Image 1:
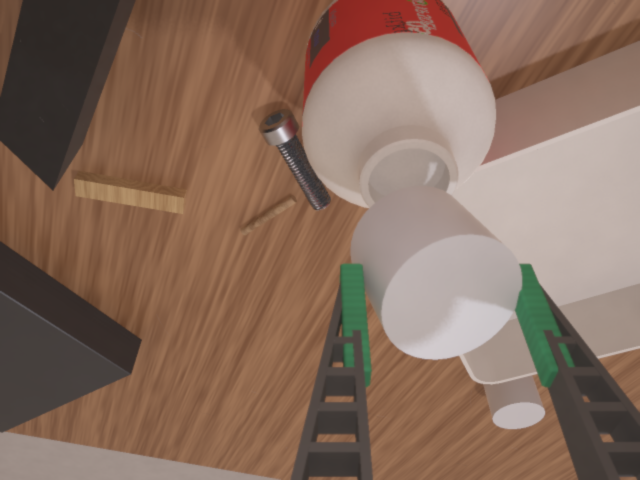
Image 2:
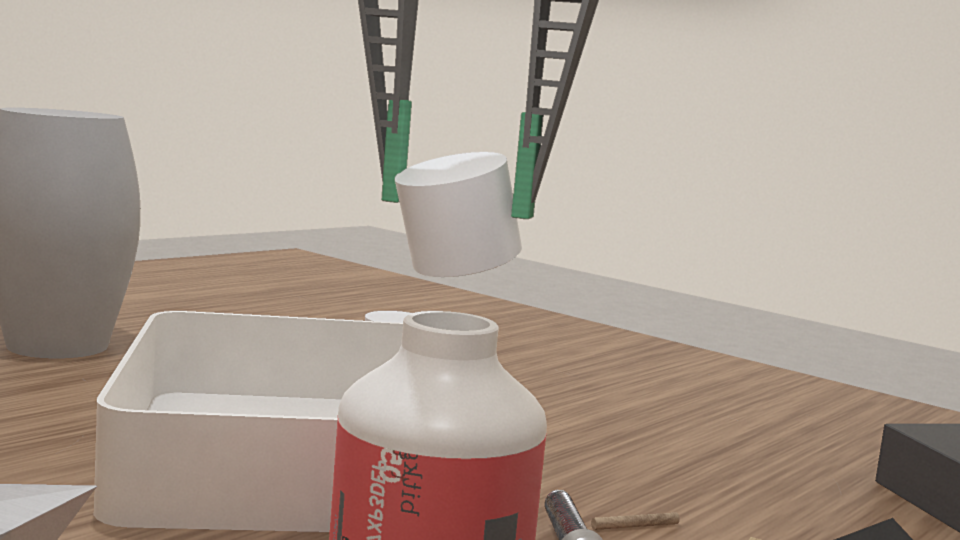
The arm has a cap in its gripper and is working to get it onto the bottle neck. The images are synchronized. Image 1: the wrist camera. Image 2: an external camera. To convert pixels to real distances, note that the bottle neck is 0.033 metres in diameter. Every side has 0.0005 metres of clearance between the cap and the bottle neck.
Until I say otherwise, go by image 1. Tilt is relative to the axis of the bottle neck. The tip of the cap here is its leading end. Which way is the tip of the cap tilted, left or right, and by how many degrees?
Left, 15 degrees
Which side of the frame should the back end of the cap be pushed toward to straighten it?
Left
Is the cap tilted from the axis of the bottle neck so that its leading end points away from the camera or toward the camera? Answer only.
Away
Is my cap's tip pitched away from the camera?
Yes.
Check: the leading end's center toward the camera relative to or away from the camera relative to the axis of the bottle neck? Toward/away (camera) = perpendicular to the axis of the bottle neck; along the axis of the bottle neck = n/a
Away
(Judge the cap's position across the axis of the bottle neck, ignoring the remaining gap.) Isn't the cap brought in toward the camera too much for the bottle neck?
No
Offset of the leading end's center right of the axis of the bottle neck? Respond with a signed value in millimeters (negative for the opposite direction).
-3.4
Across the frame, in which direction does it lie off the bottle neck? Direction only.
left
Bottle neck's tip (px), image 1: (408, 183)
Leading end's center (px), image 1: (410, 243)
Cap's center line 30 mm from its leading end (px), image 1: (449, 296)
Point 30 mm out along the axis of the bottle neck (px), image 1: (421, 243)
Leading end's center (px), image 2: (467, 256)
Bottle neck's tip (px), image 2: (451, 321)
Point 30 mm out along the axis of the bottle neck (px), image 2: (458, 235)
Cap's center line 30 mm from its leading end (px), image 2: (451, 173)
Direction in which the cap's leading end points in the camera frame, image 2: [0.17, 0.93, 0.33]
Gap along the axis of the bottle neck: 21.9 mm
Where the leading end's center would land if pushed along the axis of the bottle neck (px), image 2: (462, 318)
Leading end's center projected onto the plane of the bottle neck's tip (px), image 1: (401, 200)
